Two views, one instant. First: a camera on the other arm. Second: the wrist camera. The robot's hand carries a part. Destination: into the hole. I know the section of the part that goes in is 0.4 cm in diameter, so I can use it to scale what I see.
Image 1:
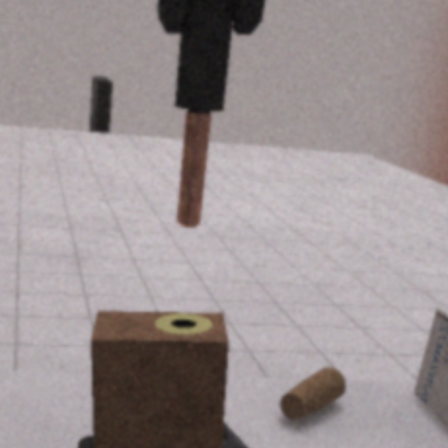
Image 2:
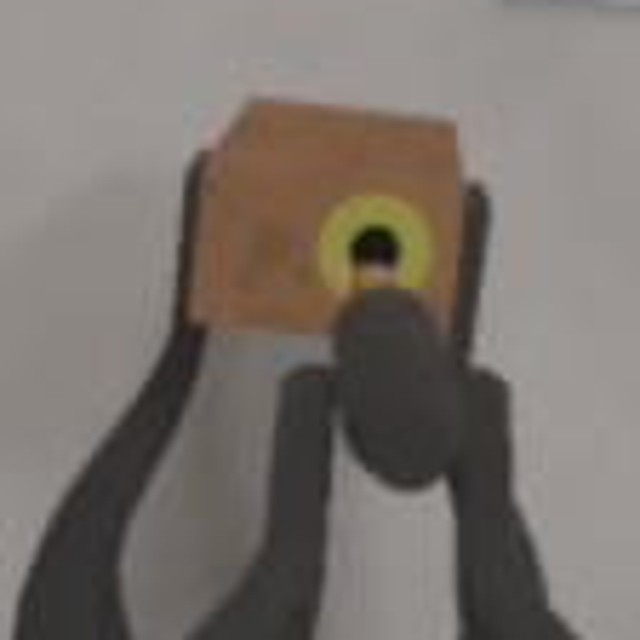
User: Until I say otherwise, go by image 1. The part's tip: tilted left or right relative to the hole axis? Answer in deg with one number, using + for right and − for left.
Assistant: -3.5
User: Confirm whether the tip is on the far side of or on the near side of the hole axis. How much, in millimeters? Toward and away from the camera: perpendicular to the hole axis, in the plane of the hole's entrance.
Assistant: Far side, 0.1 mm
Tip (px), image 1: (188, 225)
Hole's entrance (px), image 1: (183, 323)
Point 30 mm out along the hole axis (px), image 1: (189, 142)
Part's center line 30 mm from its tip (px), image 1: (207, 20)
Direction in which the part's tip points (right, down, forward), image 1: [-0.07, 0.90, 0.43]
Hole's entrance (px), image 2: (374, 250)
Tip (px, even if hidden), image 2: (373, 287)
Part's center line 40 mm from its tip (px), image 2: (402, 416)
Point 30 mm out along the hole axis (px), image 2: (367, 322)
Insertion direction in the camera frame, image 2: [0.02, -0.19, 0.98]
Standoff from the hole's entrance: 17.0 mm
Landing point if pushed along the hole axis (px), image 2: (377, 250)
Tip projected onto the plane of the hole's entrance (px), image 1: (184, 323)
